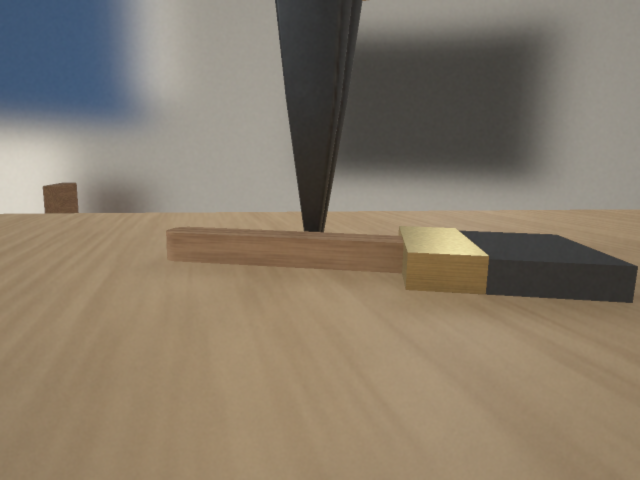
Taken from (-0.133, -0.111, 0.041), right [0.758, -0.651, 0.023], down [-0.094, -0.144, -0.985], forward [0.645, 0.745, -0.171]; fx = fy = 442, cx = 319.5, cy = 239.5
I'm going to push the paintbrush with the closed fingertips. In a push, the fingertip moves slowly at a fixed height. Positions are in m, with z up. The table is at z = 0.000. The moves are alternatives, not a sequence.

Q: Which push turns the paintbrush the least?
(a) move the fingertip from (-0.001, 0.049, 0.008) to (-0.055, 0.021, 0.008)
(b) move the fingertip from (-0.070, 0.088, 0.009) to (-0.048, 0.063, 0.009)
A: (b)
